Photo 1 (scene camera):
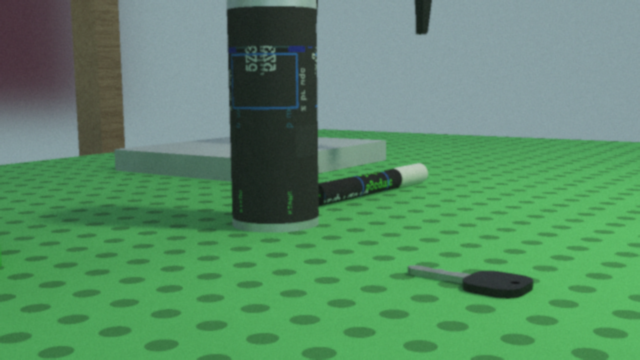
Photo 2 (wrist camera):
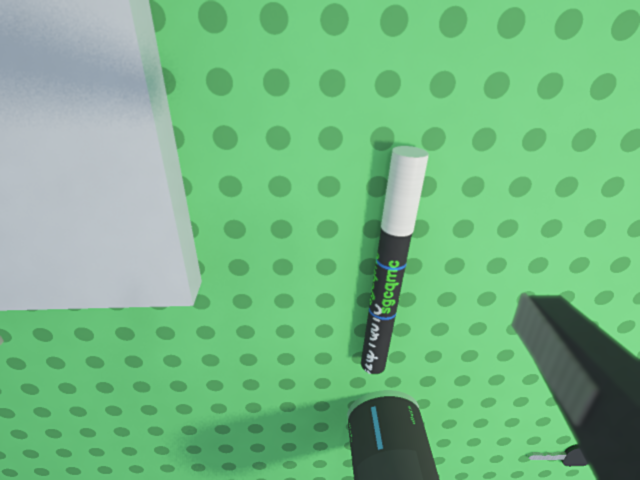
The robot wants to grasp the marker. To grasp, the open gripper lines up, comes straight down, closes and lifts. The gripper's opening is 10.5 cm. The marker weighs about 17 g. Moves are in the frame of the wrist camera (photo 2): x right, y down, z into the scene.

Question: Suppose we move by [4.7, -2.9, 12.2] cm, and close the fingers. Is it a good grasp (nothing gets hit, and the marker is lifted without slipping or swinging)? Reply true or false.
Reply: true
